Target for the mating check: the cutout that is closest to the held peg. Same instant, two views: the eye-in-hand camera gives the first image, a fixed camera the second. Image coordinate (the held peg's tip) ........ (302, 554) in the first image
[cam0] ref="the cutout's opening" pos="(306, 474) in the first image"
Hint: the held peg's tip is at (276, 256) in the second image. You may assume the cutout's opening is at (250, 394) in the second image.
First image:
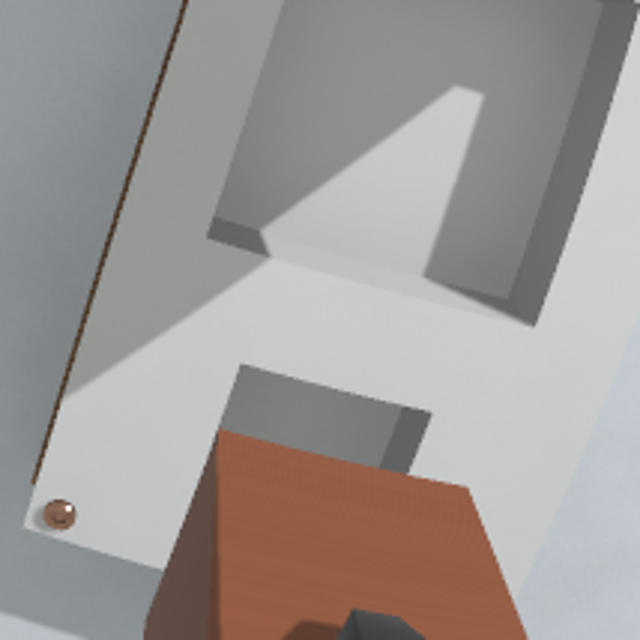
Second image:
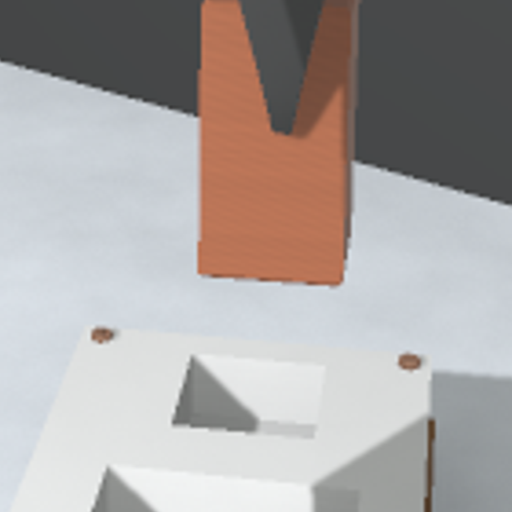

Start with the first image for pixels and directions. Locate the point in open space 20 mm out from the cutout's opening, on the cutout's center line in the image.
(316, 531)

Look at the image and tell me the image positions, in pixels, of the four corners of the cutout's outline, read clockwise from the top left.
(240, 363), (433, 412), (366, 572), (181, 528)

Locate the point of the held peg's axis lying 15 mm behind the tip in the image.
(309, 625)

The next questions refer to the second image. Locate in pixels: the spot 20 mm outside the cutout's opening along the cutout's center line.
(251, 322)

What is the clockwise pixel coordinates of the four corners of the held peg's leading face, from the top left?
(221, 227), (345, 236), (337, 286), (203, 276)

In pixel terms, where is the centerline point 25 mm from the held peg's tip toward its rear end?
(279, 155)

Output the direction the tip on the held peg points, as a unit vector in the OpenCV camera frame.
[0.01, 0.96, 0.27]

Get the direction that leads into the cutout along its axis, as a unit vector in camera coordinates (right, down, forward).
[0.02, 0.94, 0.34]

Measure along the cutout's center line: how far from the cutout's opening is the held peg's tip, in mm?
43 mm

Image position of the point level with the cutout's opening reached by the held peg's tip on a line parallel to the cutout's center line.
(273, 414)

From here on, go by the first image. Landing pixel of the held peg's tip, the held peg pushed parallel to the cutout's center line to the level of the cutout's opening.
(284, 425)

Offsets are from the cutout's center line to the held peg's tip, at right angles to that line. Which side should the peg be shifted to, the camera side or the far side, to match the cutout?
The far side, 10 mm.

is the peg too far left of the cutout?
yes

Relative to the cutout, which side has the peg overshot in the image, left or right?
Left

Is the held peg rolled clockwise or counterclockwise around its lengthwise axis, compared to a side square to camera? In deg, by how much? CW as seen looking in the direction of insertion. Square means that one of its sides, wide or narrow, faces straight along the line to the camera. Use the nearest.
clockwise, 22.9 degrees

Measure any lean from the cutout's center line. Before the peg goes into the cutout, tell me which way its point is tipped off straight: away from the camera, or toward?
Toward

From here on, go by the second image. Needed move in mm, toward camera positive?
-9 mm
